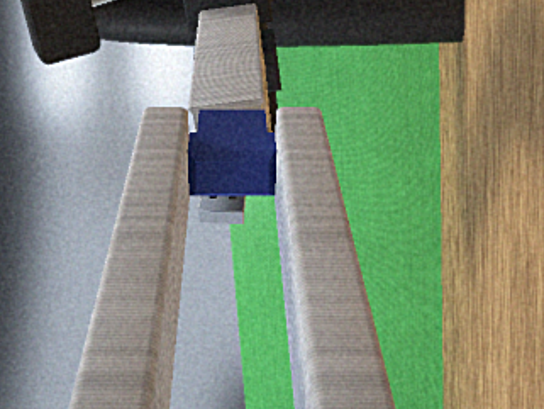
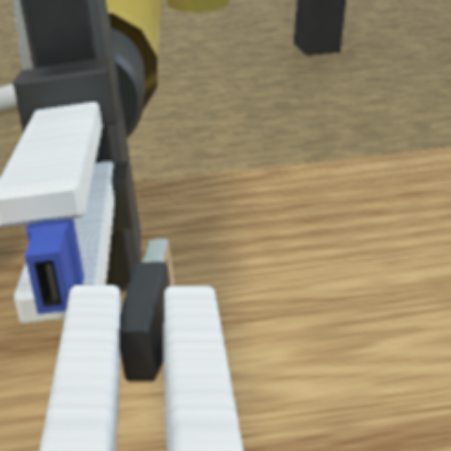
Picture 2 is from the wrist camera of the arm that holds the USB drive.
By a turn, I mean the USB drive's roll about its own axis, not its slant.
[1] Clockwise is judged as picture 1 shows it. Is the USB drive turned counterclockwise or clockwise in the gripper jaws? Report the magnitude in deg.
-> 8 deg clockwise
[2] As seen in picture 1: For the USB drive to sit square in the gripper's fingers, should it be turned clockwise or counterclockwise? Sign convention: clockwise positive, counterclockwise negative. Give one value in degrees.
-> -8
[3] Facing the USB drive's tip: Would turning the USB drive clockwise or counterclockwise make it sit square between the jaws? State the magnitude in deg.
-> 8 deg counterclockwise
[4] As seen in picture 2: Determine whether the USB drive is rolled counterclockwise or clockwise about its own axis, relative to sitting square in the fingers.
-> counterclockwise
